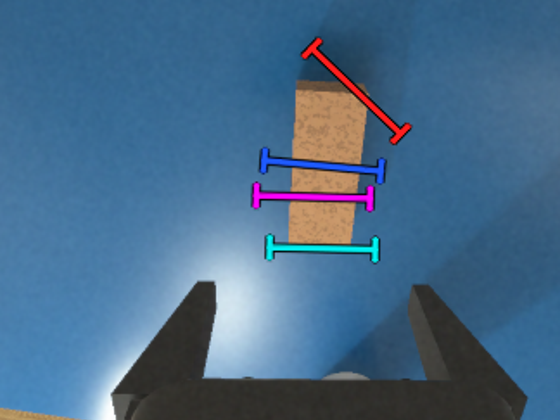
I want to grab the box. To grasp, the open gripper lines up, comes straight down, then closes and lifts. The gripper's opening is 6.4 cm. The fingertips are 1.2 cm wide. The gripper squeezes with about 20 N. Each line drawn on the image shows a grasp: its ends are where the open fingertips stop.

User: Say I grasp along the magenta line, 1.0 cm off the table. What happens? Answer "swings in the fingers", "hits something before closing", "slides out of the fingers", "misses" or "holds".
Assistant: holds
